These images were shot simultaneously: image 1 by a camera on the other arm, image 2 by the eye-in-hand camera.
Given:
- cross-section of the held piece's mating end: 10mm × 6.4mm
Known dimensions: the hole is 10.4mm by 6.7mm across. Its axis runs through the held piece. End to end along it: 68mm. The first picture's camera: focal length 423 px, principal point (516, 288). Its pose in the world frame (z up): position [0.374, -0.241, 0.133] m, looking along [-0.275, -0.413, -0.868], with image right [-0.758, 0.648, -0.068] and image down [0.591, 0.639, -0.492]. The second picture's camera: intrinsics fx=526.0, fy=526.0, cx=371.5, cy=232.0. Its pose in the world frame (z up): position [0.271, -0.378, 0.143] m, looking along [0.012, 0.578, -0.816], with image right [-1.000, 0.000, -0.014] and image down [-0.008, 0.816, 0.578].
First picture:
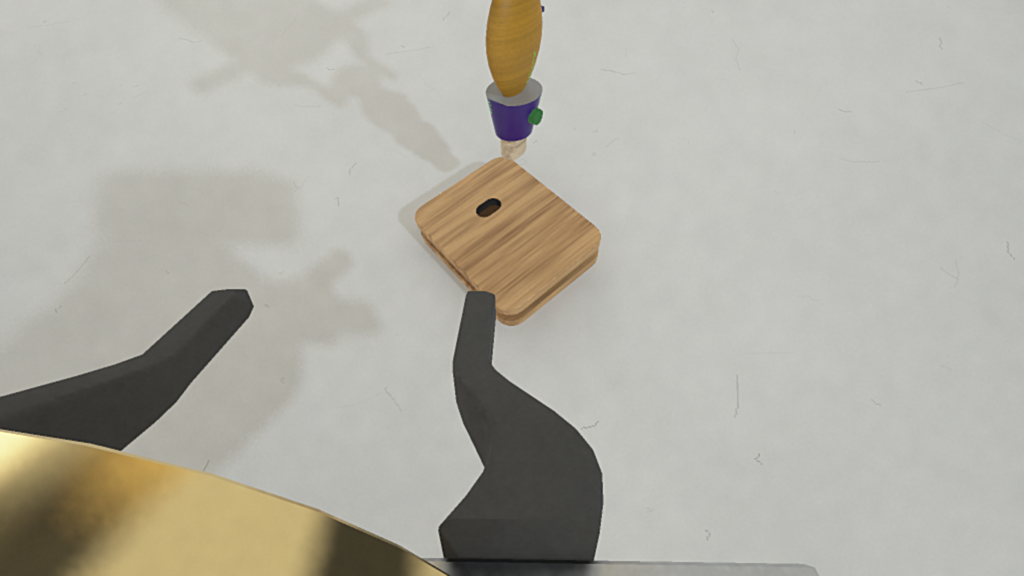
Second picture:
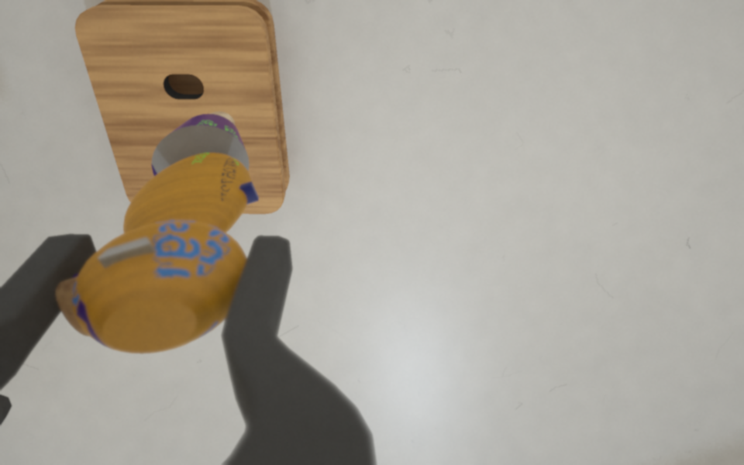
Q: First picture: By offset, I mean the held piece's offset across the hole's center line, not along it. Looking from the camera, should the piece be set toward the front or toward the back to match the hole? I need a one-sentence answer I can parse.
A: It should be set toward the front.

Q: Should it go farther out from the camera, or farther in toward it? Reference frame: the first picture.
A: Farther in toward the camera, 5 mm.

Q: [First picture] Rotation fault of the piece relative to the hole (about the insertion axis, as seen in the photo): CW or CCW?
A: CCW

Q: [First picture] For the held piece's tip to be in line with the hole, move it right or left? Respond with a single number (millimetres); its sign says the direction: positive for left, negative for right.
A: 11

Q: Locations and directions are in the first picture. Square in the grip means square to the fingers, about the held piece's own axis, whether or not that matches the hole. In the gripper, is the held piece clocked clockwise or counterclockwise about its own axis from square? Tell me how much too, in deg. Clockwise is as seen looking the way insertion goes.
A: 15 degrees counterclockwise

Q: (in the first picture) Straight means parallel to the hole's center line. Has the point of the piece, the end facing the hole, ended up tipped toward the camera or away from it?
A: Toward the camera

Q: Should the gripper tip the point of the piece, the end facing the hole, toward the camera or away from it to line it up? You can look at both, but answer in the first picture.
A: Away from it
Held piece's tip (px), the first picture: (513, 153)
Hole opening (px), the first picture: (488, 207)
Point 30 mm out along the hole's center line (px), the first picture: (476, 143)
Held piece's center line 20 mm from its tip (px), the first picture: (514, 95)
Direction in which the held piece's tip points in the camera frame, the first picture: [-0.01, 0.61, 0.79]
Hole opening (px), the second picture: (183, 87)
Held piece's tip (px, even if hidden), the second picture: (213, 125)
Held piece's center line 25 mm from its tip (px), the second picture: (198, 173)
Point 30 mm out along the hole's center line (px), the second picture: (139, 137)
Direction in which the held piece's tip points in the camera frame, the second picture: [-0.14, -0.53, 0.84]
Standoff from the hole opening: 19 mm
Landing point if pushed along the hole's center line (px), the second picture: (233, 94)
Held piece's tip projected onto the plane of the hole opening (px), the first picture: (517, 192)

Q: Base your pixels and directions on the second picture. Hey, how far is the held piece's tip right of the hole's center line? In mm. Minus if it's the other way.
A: 12

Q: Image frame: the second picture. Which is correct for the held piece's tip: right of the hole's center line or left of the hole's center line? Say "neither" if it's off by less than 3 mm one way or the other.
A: Right

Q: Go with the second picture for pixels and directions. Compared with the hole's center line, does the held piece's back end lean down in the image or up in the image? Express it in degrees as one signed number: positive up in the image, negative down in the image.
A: 3

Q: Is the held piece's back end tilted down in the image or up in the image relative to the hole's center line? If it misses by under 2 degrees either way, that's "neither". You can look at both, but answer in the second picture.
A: Up

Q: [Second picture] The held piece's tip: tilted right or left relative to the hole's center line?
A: Left

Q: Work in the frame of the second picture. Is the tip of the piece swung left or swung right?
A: It's swung left.
